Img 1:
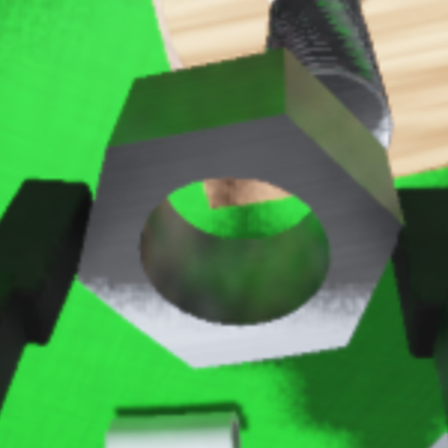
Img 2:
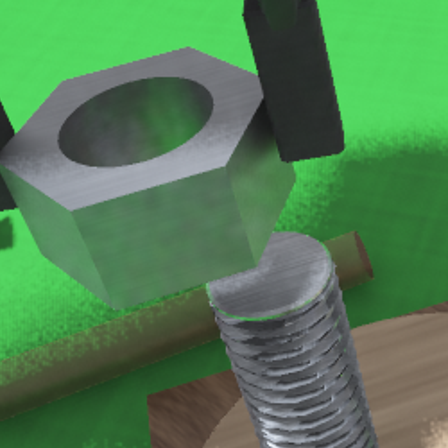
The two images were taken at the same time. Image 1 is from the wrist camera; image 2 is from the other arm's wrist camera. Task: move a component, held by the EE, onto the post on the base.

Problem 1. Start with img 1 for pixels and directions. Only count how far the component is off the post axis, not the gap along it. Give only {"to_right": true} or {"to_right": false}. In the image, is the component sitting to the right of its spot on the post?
{"to_right": false}

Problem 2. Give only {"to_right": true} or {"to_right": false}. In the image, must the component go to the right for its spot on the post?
{"to_right": true}

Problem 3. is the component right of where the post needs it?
no

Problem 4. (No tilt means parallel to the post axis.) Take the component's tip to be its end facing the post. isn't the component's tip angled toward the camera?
yes
